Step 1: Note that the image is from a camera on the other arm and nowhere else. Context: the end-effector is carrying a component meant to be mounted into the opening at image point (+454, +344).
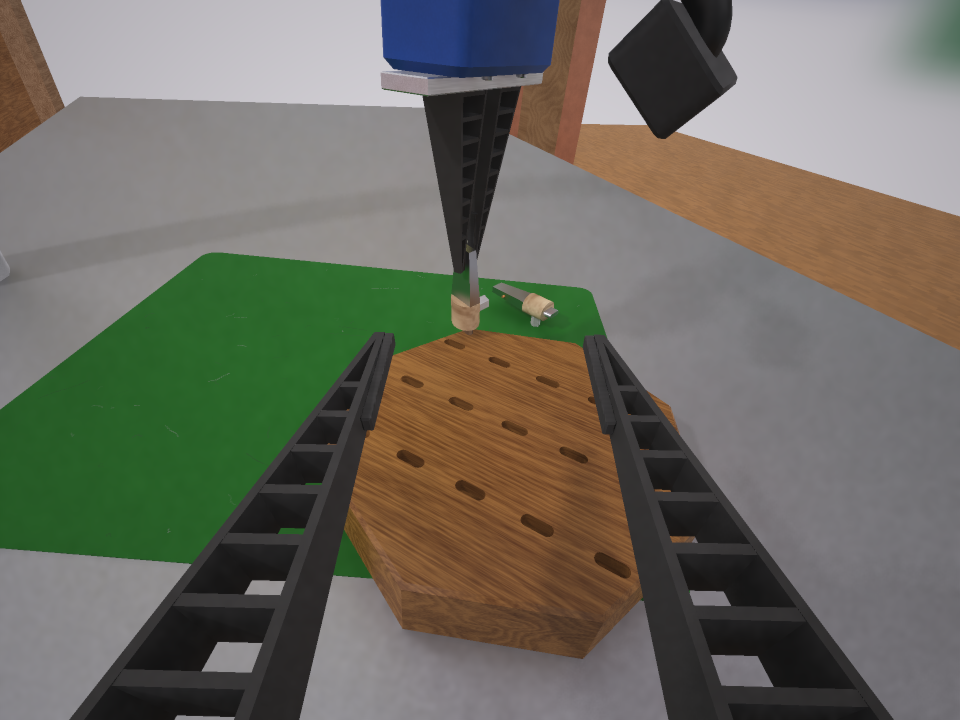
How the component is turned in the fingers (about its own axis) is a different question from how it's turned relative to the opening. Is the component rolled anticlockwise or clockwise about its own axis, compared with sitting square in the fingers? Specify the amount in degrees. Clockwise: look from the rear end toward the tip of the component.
20 degrees clockwise

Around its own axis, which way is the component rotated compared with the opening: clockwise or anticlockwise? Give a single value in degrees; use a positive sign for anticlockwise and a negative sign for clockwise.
-20

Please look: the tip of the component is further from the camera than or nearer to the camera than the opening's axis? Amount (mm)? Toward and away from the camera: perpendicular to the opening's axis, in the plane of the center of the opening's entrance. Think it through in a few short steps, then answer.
Tip at (465, 329), opening at (454, 344)
Gap along the axis ≈ 2.8 mm
Pushed straight in, it lands at (465, 333)
Its miss has a component of 11.4 px further from the camera
Scale that way ≈ 0.86 px/mm
Offset = 11.4 / 0.86 = 13.3 mm
=> 13.3 mm further

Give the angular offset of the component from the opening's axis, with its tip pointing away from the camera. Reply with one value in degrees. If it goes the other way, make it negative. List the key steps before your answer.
Tip at (465, 329)
50 mm back along its center line: (465, 264)
If it were straight, that would be at (471, 259)
The difference has a component of 4.1 px nearer to the camera
At about 0.72 px/mm, that's 4.1 / 0.72 = 5.7 mm
Its rear end leans asin(5.7 / 50) = 7° that way, so its tip points further from the camera
=> +7

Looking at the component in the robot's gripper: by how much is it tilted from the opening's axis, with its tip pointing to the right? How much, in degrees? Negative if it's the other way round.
+3

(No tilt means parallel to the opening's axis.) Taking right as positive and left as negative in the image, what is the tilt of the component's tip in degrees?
3°

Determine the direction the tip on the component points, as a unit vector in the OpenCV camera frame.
[-0.03, 0.73, 0.69]

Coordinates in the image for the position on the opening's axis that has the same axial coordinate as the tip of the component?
(454, 340)
